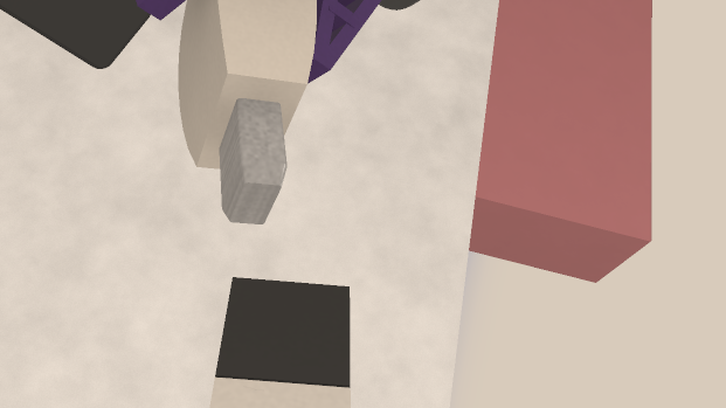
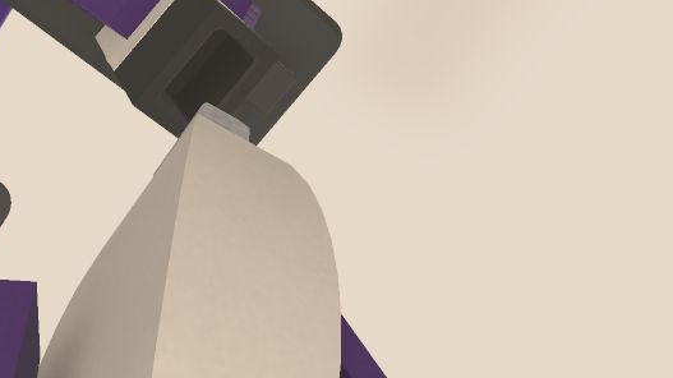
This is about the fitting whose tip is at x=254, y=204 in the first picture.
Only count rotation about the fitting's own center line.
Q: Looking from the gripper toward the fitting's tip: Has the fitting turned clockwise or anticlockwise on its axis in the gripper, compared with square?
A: Clockwise
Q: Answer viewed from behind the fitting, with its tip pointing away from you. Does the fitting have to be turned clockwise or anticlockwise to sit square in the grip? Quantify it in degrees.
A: Anticlockwise, 26°
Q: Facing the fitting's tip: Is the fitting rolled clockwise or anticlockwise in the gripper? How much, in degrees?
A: Anticlockwise, 26°
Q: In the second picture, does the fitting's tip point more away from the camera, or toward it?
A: Away
